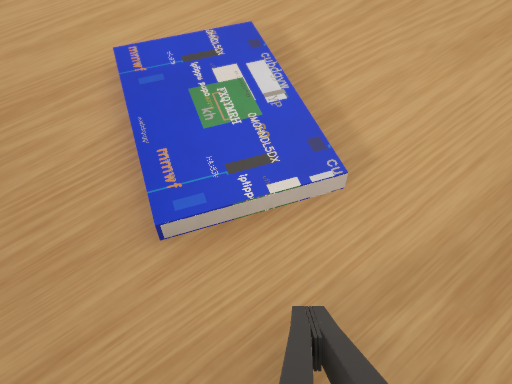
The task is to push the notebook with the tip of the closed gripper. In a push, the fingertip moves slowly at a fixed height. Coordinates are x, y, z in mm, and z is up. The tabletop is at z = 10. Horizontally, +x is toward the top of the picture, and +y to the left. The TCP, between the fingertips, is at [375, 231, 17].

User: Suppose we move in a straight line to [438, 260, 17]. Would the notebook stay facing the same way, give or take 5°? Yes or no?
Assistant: Yes

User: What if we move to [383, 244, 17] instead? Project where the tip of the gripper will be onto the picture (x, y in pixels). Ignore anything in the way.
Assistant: [271, 298]

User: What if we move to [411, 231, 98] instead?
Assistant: [323, 71]
